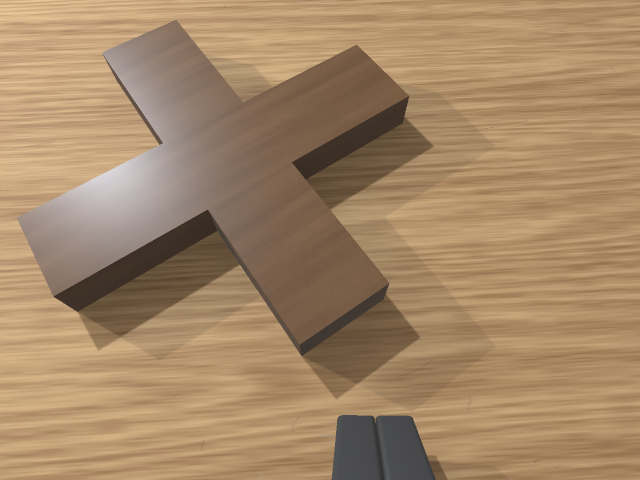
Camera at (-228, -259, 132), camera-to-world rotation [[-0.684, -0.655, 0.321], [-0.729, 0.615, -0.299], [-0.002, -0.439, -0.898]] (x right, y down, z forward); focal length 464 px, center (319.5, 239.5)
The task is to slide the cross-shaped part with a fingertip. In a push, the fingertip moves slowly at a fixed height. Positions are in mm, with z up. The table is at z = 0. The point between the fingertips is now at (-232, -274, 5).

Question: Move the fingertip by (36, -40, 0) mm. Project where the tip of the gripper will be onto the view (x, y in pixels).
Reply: (379, 244)

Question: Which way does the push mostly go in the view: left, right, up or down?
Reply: up

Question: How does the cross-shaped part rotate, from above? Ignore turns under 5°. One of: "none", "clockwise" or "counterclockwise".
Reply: counterclockwise

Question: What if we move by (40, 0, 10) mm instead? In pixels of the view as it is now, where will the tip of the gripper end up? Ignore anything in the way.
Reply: (267, 313)

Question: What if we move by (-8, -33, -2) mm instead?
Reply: (478, 372)
